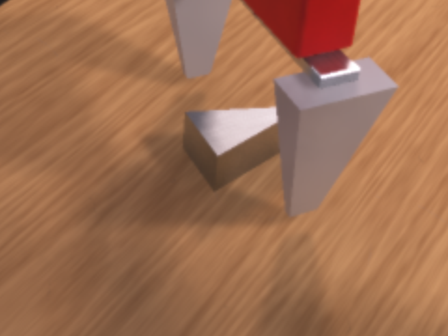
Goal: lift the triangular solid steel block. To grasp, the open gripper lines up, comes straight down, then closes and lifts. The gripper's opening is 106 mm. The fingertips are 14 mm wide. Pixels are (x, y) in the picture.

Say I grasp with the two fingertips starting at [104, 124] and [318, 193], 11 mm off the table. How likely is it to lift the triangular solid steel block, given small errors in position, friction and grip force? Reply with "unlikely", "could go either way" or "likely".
could go either way
